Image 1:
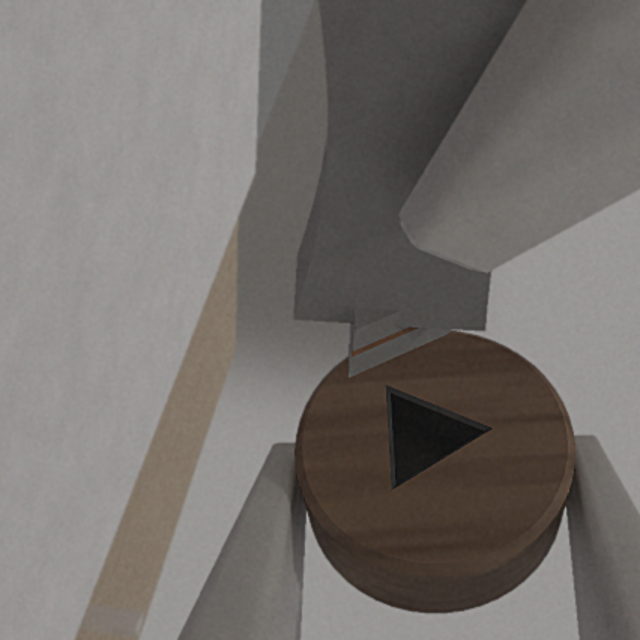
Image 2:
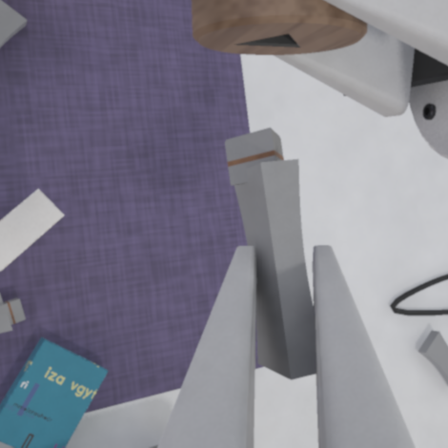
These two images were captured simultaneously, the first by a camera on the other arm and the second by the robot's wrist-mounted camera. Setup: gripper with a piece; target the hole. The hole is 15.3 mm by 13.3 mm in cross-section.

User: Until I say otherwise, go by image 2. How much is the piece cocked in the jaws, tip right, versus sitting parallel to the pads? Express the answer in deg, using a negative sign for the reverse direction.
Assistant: -8

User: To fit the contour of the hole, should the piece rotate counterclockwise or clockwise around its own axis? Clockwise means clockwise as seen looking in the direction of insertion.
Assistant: Counterclockwise

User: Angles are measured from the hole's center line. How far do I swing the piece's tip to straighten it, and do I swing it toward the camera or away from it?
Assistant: 7°, toward the camera

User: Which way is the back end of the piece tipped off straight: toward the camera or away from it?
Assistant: The back end is tipped toward the camera.

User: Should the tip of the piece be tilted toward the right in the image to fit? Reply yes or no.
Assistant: yes

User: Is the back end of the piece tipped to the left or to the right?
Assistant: right

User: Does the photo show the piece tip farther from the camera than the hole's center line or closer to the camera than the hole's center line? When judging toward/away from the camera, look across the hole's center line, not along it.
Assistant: Farther
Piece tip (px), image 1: (383, 330)
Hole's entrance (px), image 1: (423, 433)
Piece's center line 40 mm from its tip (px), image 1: (431, 90)
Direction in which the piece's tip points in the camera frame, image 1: [-0.14, 0.51, 0.85]
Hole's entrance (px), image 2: (274, 42)
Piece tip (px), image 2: (258, 134)
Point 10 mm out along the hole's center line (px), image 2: (275, 85)
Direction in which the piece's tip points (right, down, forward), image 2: [-0.14, -0.99, 0.05]
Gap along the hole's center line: 21.4 mm
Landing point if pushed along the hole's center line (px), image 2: (256, 45)
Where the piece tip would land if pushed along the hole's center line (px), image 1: (390, 417)
